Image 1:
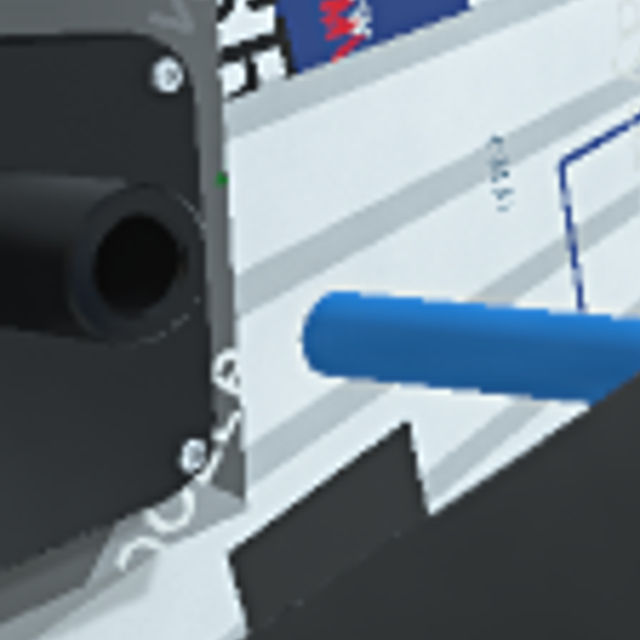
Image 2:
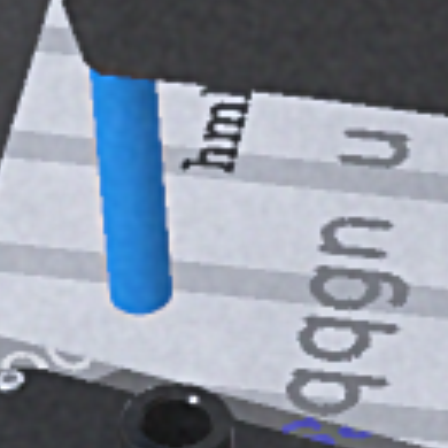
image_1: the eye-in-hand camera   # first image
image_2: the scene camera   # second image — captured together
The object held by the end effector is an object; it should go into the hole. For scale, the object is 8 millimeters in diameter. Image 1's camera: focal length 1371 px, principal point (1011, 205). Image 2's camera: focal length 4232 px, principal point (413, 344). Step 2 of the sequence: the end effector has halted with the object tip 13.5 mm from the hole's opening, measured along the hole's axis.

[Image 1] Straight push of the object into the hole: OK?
Not yet. Shift the object 3.9 mm toward the top of the picture and 9.1 mm nearer to the camera. Then slide it straight in.
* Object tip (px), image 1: (329, 333)
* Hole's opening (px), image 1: (142, 265)
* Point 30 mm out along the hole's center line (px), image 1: (421, 301)
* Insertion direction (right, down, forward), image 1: [-0.96, -0.09, 0.27]
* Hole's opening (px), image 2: (176, 420)
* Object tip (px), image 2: (141, 296)
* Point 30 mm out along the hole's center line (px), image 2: (173, 245)
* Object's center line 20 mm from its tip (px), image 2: (131, 177)
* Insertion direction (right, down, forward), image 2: [-0.03, 0.73, 0.68]
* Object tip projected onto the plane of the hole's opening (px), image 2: (143, 373)
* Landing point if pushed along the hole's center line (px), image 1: (213, 316)
